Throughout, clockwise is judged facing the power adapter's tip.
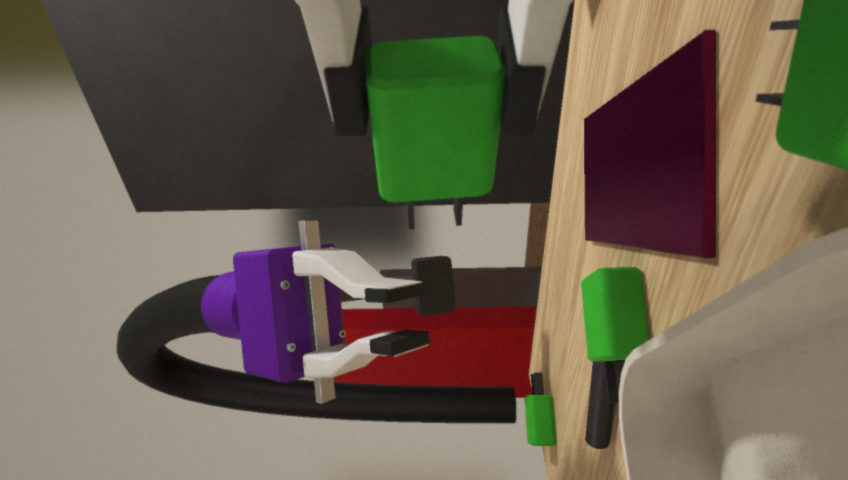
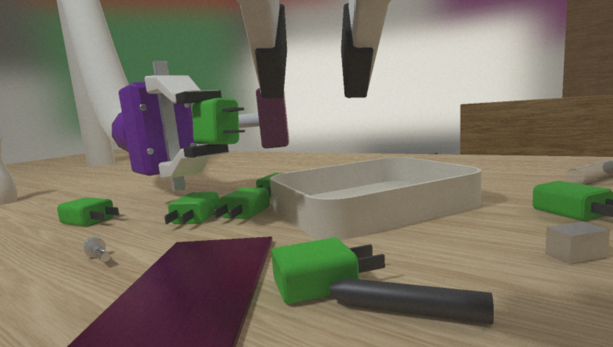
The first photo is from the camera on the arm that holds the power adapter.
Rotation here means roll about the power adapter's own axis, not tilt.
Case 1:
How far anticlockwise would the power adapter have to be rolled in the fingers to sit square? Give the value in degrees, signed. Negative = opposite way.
6
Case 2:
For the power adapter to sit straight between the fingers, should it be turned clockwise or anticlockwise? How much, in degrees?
6° anticlockwise
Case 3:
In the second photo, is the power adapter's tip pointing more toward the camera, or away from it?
Toward
